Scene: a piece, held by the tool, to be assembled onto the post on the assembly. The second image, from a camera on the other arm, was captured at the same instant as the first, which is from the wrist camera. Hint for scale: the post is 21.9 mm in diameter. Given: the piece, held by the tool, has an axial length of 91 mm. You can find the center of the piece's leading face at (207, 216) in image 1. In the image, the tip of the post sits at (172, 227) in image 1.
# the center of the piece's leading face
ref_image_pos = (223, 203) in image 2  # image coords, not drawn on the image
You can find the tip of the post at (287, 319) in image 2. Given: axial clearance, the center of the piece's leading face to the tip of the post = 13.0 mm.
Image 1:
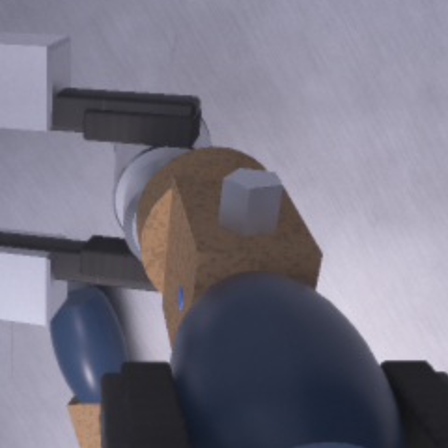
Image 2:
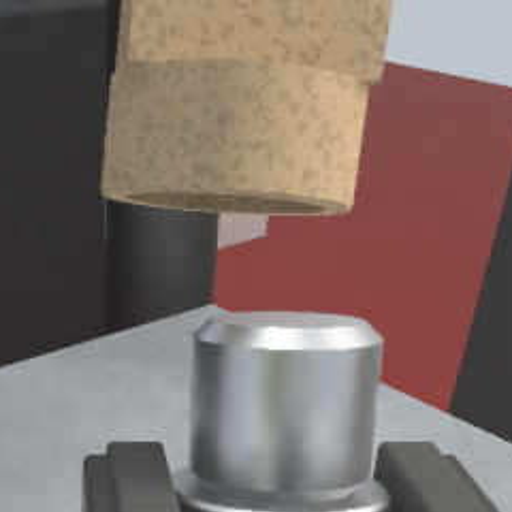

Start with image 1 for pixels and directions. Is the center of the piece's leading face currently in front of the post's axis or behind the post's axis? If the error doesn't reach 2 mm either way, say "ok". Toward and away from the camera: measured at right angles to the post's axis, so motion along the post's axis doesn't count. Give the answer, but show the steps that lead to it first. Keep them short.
Image 1: leading end at (207, 216), post at (172, 227)
Image 2: leading end at (223, 203), post at (287, 319)
Let g be the gap along the axis, d the offset away from image 1's camera, and s the offset to the right in image 1
s ≈ 7.6 mm
In image 1 it looks -1.2 mm out along the axis: 0.33 g + 0.94 d - 0.05 s = -1.2
In image 2 it looks 13.4 mm out along the axis: 0.99 g + 0.05 d + 0.09 s = 13.4
Solving: g = 13.1 mm, d = -5.5 mm
Answer: in front
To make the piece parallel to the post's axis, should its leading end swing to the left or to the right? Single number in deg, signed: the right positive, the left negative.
3
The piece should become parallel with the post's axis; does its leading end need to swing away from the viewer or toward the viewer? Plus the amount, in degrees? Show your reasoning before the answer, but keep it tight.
If it were straight, the piece would be seen about 19° from end-on
It's seen about 25° from end-on
Its rear end leans 25 - 19 = 6° away from the viewer, so its leading end points toward the viewer
Answer: away, 6°
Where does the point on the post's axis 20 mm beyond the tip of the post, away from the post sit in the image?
(176, 260)
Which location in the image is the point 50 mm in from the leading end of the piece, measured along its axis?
(252, 340)
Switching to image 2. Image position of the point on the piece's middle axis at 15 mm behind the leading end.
(239, 69)
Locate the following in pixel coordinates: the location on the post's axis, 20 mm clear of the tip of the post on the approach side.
(300, 138)
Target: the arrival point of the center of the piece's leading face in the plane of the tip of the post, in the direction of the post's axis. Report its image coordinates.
(217, 314)
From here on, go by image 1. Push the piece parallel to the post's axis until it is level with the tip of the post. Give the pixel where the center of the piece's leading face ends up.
(202, 197)
